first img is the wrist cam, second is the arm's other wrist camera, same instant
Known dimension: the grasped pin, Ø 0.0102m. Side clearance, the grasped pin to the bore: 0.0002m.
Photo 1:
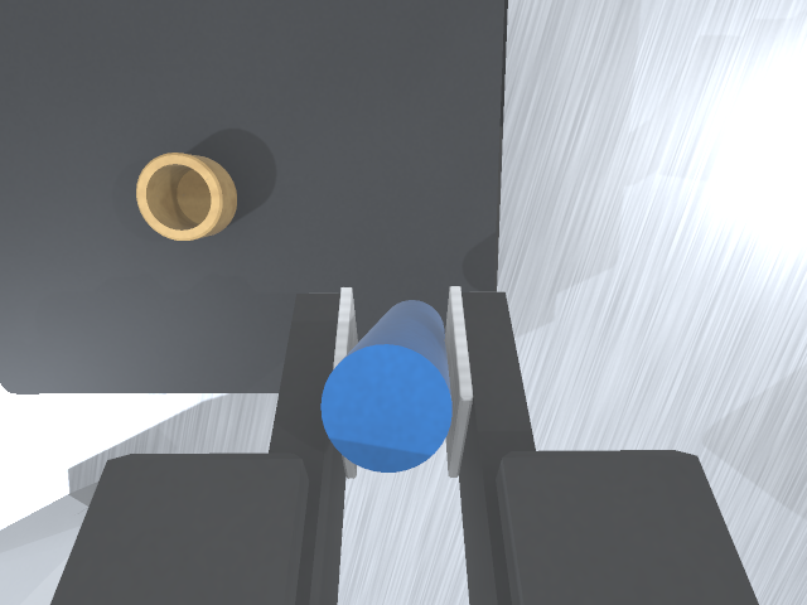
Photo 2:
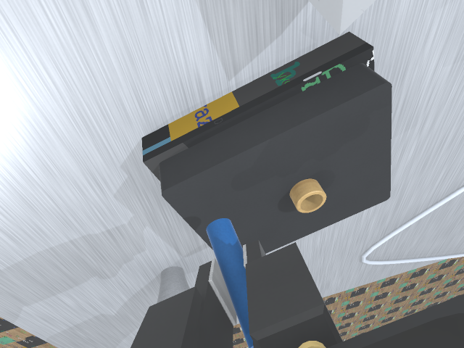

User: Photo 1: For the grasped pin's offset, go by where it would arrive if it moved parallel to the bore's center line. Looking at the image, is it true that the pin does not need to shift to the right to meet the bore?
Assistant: Yes
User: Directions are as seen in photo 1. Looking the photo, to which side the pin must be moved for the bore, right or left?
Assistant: Left
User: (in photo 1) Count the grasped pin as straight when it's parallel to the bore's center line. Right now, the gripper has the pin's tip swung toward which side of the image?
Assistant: Right
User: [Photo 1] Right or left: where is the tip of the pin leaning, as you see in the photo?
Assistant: right
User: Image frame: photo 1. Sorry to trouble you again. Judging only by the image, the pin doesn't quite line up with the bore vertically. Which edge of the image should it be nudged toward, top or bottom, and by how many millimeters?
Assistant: Top, 21 mm
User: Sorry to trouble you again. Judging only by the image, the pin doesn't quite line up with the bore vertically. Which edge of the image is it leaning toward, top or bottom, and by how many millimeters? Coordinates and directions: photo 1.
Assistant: Bottom, 21 mm
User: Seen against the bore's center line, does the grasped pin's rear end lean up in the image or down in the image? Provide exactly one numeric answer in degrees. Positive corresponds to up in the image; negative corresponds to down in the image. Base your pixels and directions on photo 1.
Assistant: +8
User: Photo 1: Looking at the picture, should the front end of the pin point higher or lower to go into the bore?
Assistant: higher
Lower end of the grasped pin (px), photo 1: (412, 331)
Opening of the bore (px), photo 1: (178, 197)
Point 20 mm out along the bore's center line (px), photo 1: (111, 200)
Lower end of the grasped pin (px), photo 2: (218, 226)
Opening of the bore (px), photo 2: (311, 202)
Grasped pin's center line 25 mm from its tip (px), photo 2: (242, 286)
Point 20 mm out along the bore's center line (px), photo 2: (333, 240)
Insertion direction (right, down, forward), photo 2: [-0.24, -0.67, 0.70]
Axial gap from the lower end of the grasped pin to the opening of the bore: 7 mm
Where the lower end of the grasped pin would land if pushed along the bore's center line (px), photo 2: (215, 213)
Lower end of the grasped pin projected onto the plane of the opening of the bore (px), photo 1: (411, 321)
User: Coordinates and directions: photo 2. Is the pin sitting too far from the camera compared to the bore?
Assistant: No
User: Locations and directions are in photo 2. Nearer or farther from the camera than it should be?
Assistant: nearer
